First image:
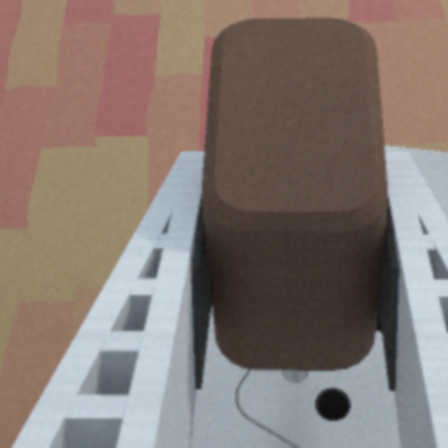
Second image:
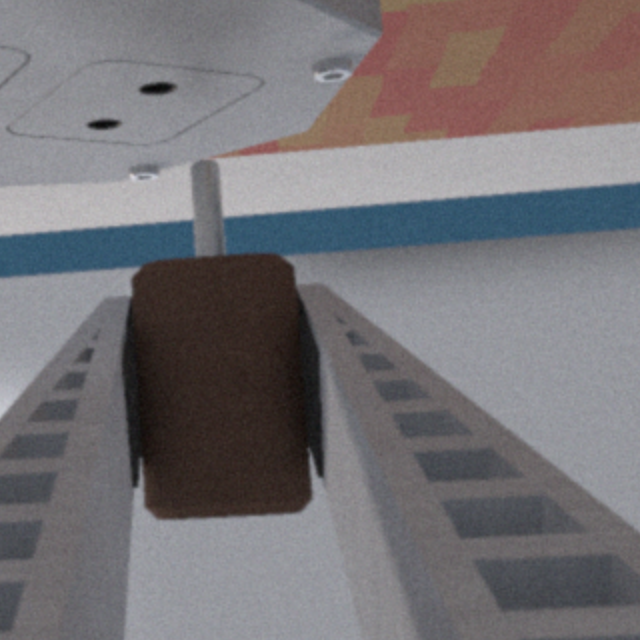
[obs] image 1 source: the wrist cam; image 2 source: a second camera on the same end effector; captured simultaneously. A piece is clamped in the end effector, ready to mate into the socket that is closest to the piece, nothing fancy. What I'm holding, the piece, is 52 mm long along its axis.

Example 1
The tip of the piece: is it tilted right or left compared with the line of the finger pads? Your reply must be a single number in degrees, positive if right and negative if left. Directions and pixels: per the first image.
0
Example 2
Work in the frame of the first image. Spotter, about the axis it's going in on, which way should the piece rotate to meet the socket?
Clockwise
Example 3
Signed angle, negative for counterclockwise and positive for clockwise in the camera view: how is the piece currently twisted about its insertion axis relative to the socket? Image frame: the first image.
-31°
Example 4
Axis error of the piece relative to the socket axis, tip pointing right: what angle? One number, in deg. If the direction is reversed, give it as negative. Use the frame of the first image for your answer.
0
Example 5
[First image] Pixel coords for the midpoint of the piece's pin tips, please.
[294, 319]
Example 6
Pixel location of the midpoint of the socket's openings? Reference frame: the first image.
[359, 360]
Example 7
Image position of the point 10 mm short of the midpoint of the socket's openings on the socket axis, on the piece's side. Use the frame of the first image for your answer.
[362, 328]
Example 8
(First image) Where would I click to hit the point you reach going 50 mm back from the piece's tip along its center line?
[294, 116]
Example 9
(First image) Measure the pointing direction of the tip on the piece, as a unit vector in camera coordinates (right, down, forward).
[0.02, 0.74, 0.67]
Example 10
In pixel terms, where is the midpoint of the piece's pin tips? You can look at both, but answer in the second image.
[204, 178]
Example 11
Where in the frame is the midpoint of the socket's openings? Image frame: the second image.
[129, 107]
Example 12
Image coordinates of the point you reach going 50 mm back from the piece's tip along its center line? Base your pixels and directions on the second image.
[227, 498]
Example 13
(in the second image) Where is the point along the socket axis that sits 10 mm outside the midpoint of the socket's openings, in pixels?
[133, 168]
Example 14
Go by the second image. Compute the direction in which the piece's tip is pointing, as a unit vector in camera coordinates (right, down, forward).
[-0.05, -0.99, 0.15]
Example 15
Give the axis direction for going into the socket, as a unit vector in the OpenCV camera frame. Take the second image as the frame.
[-0.05, -0.99, 0.15]
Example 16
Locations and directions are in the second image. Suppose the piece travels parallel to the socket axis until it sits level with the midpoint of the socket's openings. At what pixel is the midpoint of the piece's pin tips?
[199, 102]
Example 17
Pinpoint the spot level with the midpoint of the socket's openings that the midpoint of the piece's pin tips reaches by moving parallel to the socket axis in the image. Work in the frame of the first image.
[295, 359]
